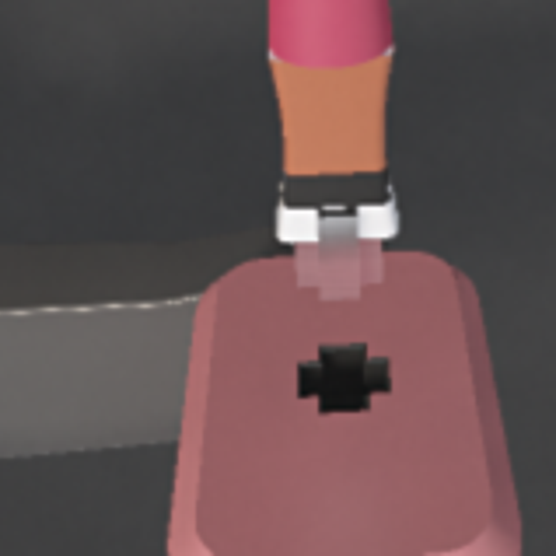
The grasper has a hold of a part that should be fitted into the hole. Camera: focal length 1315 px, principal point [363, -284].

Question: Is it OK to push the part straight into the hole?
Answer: Yes. It's lined up and straight, so guide it straight in.
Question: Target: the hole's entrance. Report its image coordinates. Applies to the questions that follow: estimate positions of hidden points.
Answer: [343, 377]
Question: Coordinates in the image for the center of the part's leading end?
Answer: [339, 273]
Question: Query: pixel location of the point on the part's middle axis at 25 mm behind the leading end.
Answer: [330, 34]
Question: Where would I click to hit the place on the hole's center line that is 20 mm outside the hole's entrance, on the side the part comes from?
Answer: [336, 196]
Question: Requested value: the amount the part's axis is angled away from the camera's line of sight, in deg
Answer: 53 deg
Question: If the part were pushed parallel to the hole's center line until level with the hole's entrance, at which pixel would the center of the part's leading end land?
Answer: [343, 377]
